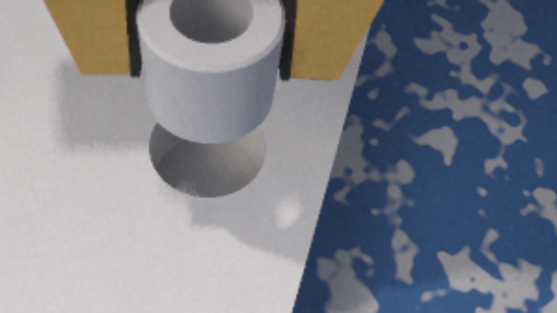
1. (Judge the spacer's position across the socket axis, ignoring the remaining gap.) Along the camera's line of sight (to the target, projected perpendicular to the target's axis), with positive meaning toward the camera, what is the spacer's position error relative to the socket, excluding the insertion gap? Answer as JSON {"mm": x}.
{"mm": 7.2}
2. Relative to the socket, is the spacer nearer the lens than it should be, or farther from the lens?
Nearer
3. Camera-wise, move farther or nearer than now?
Farther
